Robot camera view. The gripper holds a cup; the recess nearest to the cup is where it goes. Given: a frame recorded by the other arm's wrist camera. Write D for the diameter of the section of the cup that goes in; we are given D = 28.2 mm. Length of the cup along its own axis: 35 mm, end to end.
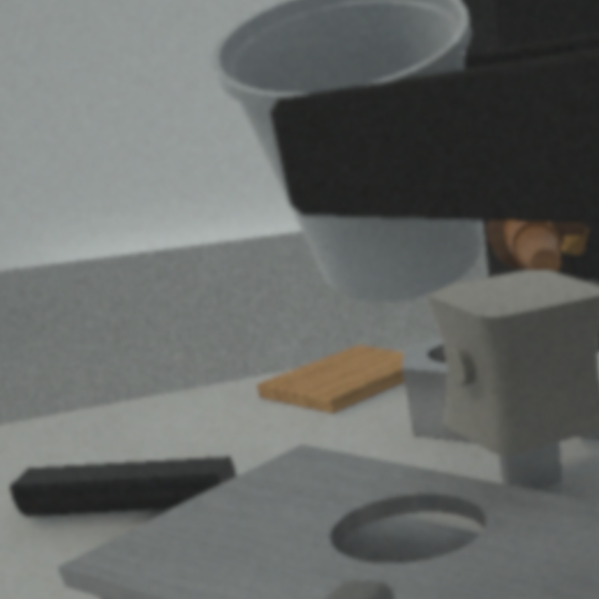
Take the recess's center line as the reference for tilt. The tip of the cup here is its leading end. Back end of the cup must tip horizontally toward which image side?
Right
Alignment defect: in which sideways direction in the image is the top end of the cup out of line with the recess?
Left
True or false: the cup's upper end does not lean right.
true
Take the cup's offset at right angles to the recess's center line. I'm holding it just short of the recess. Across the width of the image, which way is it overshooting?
To the right.
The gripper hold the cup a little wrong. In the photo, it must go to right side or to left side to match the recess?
Left side
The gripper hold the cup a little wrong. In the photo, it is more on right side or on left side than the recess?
Right side
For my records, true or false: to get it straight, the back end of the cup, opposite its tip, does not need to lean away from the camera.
False
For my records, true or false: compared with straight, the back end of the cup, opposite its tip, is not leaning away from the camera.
True
